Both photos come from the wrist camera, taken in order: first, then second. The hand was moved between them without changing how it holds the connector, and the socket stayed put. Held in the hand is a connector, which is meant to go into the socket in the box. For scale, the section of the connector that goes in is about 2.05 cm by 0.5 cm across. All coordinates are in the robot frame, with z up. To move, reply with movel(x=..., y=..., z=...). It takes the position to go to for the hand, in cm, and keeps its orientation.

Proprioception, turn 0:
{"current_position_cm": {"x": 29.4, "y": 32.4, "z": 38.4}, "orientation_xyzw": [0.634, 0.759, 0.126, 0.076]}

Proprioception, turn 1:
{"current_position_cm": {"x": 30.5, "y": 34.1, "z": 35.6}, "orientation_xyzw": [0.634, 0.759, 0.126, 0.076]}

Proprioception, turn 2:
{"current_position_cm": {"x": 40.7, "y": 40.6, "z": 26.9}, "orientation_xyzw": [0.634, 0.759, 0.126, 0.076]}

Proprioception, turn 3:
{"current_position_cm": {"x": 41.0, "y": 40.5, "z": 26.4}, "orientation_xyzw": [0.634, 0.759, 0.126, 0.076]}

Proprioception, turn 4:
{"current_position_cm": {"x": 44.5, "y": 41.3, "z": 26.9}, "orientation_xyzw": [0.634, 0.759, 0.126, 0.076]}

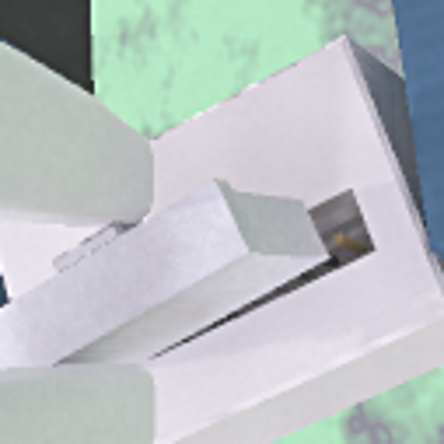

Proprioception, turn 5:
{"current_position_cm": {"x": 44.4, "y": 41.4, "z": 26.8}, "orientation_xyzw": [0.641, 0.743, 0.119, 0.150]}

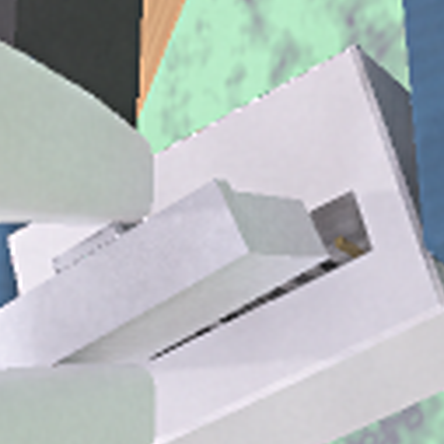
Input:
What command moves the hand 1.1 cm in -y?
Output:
movel(x=44.4, y=40.3, z=26.8)
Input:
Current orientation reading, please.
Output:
[0.641, 0.743, 0.119, 0.150]
